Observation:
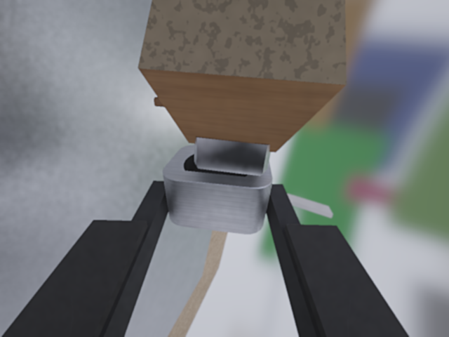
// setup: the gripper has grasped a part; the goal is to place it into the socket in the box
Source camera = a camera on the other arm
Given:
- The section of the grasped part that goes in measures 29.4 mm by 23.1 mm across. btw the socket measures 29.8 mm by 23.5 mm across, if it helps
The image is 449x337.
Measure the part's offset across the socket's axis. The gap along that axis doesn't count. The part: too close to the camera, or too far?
Too close
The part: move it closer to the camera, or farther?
Farther
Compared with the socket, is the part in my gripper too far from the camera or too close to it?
It's too close to the camera.
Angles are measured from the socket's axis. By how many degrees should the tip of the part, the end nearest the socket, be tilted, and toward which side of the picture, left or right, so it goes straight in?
2° to the right
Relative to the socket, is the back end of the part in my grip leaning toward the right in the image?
Yes
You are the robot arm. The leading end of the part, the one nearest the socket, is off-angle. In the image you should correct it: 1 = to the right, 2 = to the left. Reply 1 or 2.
1
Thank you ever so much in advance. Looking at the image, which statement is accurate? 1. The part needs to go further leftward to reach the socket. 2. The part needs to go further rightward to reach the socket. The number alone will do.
1
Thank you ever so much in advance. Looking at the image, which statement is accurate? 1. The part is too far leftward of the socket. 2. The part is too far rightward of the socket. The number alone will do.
2
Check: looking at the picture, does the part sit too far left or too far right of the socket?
Too far right
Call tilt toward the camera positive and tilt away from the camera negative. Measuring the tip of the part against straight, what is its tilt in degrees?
+6°
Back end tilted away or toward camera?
away
